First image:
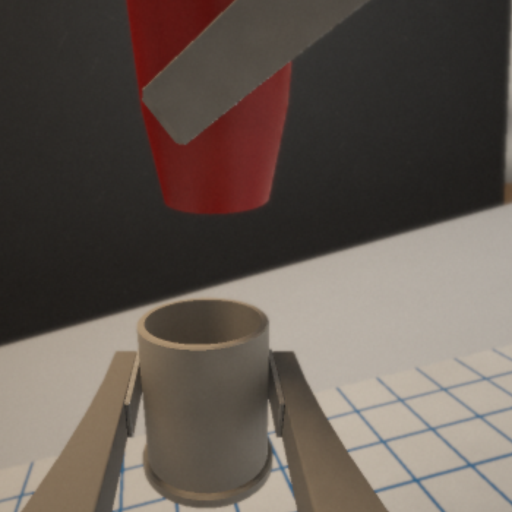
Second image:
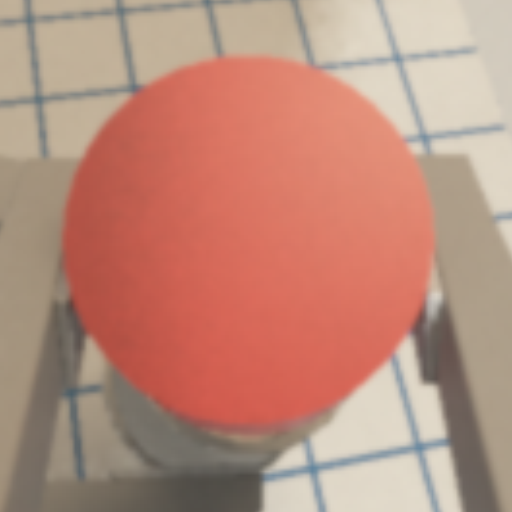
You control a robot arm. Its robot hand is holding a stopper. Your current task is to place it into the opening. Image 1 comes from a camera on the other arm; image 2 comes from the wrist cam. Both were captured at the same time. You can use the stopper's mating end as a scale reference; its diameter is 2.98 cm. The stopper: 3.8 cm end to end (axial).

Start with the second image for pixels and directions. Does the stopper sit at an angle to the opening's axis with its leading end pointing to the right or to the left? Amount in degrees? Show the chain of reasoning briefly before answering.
Leading end at [248, 312]
30 mm back along its center line: [248, 248]
If it were straight, that would be at [301, 248]
The difference has a component of 52.5 px to the left
At about 10.72 px/mm, that's 52.5 / 10.72 = 4.9 mm
Its rear end leans asin(4.9 / 30) = 9° that way, so its leading end points to the right
Answer: right, 9°

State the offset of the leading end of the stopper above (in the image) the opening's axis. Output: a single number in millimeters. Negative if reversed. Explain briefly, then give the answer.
Leading end at [248, 312], opening at [247, 325]
Gap along the axis ≈ 31.3 mm
Pushed straight in, it lands at [212, 357]
Its miss has a component of 32.7 px toward the bottom of the picture
Scale that way ≈ 7.42 px/mm
Offset = 32.7 / 7.42 = 4.4 mm
Answer: -4.4
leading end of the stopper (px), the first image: [216, 198]
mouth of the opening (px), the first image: [202, 319]
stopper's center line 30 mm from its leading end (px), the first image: [212, 46]
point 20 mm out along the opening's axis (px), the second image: [273, 295]
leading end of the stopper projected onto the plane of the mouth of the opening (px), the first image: [219, 326]

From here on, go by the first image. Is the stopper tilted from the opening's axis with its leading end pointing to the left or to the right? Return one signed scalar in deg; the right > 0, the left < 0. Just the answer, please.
0
